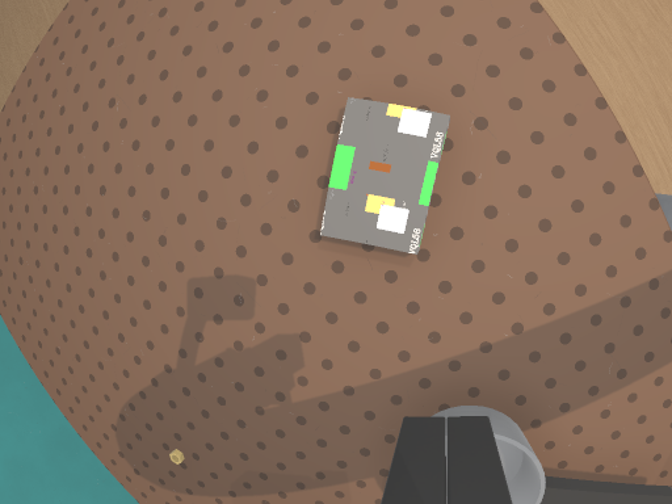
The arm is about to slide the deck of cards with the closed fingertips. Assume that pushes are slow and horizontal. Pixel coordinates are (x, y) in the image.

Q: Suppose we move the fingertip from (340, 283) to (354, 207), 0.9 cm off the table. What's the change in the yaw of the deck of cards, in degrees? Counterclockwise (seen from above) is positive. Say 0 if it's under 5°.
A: -8
